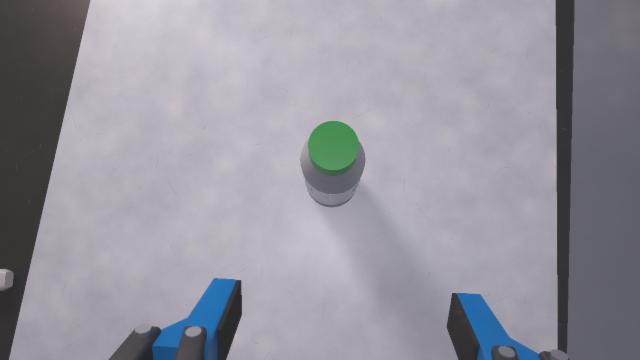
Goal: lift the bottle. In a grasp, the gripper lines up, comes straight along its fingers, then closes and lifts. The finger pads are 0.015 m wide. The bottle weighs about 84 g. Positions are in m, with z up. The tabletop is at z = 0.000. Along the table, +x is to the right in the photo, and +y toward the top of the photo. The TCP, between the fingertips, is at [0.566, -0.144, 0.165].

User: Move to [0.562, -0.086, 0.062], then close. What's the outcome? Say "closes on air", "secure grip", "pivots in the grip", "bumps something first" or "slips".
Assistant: slips

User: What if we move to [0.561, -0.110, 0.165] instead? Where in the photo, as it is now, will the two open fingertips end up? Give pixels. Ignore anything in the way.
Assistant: [231, 209] and [430, 220]
